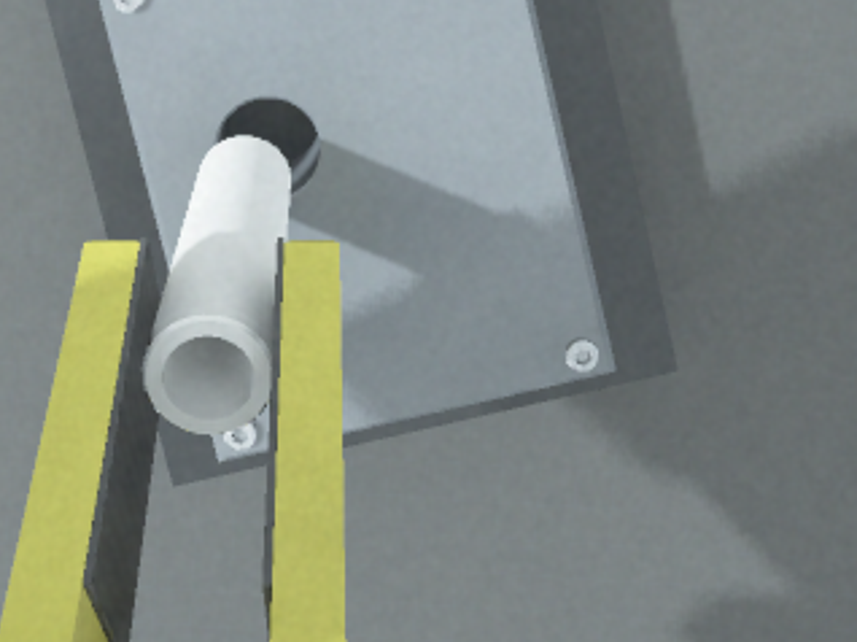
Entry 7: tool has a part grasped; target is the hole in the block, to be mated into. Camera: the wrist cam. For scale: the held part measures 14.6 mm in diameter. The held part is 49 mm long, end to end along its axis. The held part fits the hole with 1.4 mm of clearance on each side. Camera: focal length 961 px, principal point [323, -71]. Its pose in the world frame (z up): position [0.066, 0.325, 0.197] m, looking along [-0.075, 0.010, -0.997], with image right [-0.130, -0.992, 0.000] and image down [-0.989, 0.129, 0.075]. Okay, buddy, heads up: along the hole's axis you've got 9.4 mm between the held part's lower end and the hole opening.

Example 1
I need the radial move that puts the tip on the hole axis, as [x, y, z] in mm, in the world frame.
[1.5, -3.5, 0.0]
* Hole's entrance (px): [268, 149]
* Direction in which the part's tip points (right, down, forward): [0.00, -0.18, 0.98]
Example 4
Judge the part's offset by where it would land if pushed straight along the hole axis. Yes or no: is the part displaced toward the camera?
No
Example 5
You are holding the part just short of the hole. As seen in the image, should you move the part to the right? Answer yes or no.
Yes
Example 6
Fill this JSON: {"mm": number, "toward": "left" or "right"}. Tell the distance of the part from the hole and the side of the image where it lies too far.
{"mm": 2.8, "toward": "left"}
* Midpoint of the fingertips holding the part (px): [219, 292]
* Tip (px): [244, 179]
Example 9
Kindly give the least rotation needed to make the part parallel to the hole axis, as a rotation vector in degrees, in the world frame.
[1, 6, 0]
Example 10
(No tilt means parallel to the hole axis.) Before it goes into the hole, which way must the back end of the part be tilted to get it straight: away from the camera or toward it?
The back end must be tilted 6° toward the camera.
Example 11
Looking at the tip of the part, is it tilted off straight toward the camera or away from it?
Toward
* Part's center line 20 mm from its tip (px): [233, 243]
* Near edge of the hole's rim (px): [279, 100]
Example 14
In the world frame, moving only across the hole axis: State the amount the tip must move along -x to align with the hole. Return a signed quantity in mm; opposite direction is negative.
-1.5
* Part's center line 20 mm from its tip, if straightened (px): [233, 228]
